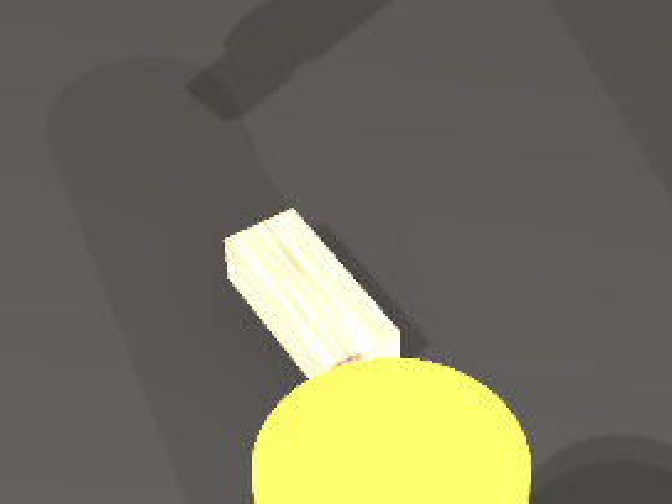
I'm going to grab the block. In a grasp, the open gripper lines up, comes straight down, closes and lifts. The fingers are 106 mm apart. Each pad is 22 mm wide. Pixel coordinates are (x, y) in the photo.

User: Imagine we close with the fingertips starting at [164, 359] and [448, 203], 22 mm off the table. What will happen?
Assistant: The fingers miss it, and close on air.
